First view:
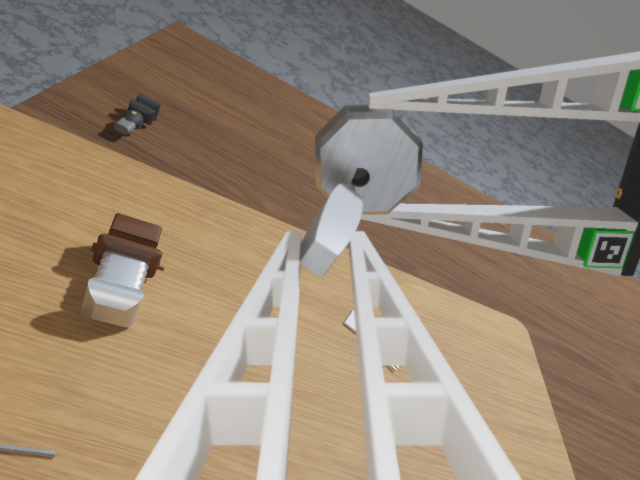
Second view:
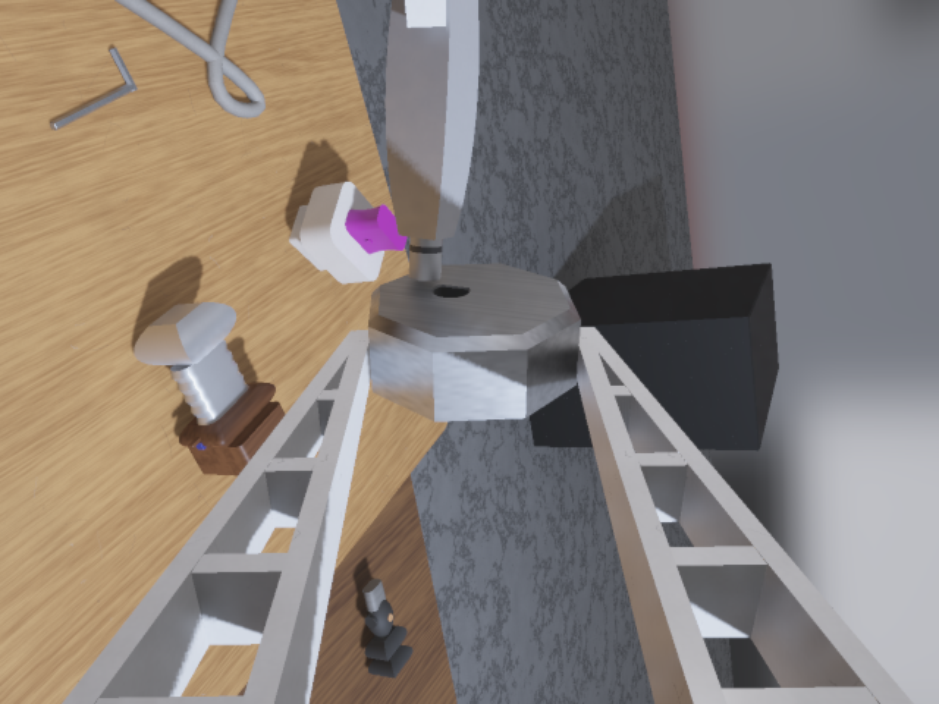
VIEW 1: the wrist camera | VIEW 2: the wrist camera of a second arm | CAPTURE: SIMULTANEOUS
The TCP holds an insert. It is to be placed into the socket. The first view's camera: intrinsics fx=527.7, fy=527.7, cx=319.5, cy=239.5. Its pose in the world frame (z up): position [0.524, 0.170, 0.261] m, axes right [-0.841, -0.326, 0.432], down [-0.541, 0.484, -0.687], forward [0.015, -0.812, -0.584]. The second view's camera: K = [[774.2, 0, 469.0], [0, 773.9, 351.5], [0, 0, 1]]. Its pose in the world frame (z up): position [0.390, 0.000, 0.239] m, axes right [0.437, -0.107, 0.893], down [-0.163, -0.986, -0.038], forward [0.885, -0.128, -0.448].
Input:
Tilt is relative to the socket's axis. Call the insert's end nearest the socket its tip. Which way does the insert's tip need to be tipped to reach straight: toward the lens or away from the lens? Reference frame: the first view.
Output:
Toward the lens, by 6.0°.
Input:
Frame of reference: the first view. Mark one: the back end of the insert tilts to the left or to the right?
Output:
left
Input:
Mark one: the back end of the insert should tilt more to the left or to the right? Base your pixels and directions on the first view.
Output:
right
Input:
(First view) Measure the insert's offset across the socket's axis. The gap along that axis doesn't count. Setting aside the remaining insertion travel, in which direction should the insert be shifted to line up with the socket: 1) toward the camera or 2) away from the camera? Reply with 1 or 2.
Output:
1
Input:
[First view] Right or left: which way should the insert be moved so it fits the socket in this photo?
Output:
right
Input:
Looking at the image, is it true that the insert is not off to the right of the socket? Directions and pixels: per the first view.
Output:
Yes
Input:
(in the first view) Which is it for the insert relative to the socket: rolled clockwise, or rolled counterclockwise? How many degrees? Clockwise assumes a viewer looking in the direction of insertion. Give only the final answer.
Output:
Clockwise, 10.2 degrees
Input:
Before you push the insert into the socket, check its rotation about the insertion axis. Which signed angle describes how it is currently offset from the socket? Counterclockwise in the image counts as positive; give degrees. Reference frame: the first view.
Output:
-10.2°
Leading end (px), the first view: (347, 191)
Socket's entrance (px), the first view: (359, 177)
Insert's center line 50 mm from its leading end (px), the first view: (327, 239)
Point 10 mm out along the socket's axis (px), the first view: (361, 186)
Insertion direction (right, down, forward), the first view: [-0.01, -0.43, 0.90]
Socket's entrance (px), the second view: (451, 290)
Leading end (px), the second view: (424, 278)
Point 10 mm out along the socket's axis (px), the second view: (450, 242)
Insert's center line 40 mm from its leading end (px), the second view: (433, 69)
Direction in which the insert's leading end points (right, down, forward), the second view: [-0.06, 0.96, 0.28]
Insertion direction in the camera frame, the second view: [0.00, 0.89, 0.45]
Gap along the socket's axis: 1.0 mm
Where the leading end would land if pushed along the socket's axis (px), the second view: (424, 282)
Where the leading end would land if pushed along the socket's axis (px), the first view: (347, 190)
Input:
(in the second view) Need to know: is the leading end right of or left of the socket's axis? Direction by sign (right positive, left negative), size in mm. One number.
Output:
-5.2
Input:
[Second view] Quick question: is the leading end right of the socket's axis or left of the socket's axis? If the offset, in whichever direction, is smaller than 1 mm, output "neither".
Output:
Left
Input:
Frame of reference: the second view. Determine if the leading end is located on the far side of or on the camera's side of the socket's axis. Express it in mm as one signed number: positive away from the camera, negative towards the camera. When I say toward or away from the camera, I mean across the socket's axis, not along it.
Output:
4.6
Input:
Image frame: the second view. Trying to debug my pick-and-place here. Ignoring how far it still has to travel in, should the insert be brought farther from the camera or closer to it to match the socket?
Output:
Closer
